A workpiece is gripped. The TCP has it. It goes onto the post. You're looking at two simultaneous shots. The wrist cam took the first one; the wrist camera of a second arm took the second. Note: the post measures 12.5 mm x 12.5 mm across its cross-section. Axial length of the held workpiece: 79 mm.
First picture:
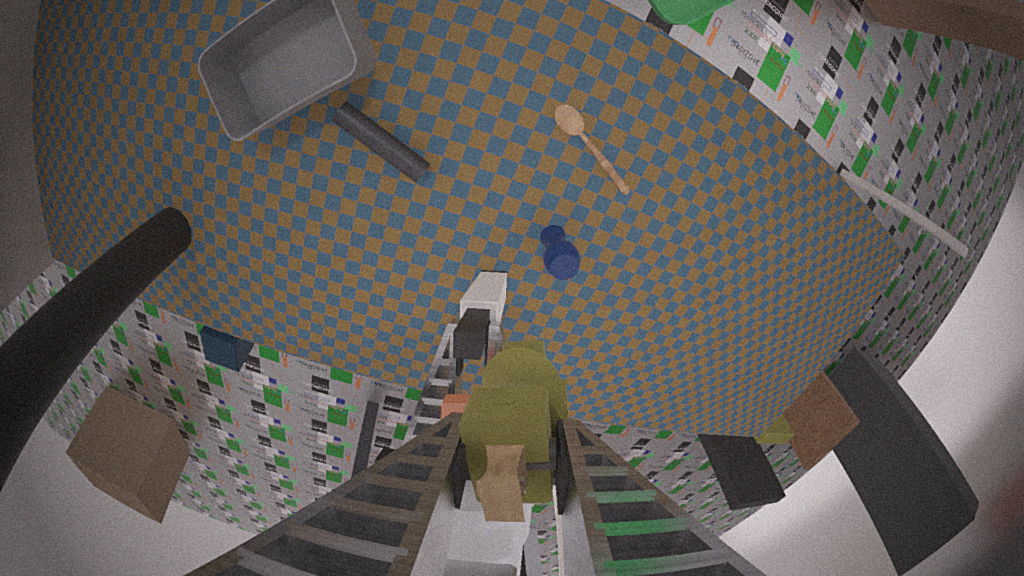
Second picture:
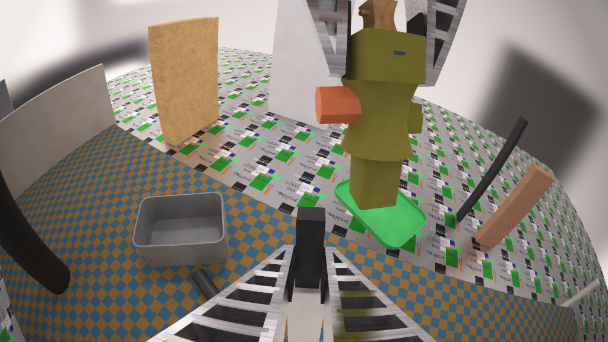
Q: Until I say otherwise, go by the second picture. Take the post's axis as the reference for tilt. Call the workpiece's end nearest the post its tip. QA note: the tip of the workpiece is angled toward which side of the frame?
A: Right

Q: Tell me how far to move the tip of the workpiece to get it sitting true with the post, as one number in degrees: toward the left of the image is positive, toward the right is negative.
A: 3°

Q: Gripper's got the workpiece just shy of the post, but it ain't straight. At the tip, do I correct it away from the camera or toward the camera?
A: Toward

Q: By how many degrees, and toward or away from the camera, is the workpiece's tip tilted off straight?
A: 5 degrees, away from the camera.

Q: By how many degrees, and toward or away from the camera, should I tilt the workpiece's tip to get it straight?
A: 5 degrees, toward the camera.

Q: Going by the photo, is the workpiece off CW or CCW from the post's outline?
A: It's off 9° CCW.

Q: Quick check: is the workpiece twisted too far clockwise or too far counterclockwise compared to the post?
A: counterclockwise

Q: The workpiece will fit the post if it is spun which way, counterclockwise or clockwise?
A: clockwise

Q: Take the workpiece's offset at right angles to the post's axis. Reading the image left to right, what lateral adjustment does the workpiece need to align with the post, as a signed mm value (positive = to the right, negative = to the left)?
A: -25.8 mm

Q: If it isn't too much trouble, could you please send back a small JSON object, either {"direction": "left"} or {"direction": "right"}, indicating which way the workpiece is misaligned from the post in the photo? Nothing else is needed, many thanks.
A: {"direction": "right"}

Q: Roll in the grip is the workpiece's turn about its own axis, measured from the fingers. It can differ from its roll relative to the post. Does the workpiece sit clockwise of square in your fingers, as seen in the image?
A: No

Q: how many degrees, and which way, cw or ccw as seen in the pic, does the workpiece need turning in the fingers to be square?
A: 9° cw

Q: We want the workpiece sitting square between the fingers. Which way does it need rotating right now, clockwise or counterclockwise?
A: It needs rotating clockwise, by 9°.
